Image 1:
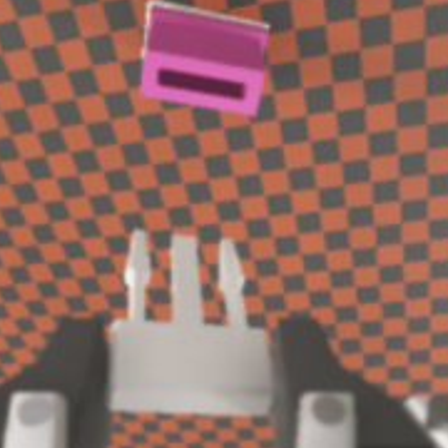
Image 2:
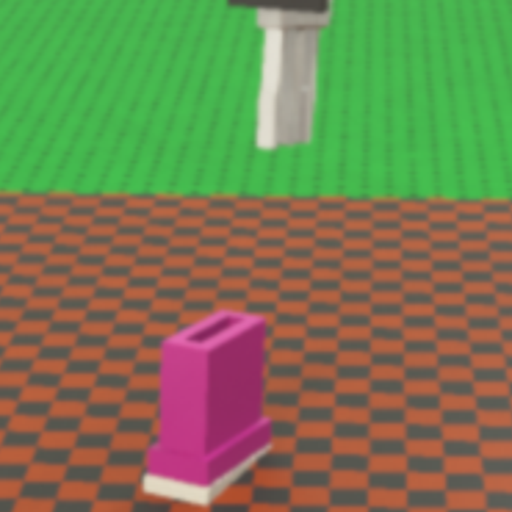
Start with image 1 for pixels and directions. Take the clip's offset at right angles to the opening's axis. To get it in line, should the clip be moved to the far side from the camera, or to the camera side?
To the camera side, 16.8 mm.

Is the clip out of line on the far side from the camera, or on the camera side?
On the far side from the camera, 16.8 mm.

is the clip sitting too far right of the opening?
no

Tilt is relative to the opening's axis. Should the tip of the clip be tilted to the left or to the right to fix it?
The tip should be tilted to the right.

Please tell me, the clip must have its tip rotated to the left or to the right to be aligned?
To the right.

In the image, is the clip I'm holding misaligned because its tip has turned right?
No

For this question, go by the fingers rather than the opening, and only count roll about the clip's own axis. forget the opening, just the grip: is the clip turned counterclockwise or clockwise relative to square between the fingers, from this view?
clockwise

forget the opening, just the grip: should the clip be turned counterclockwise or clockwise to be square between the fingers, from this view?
counterclockwise

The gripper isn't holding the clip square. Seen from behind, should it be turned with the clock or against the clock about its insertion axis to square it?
It should be turned against the clock.
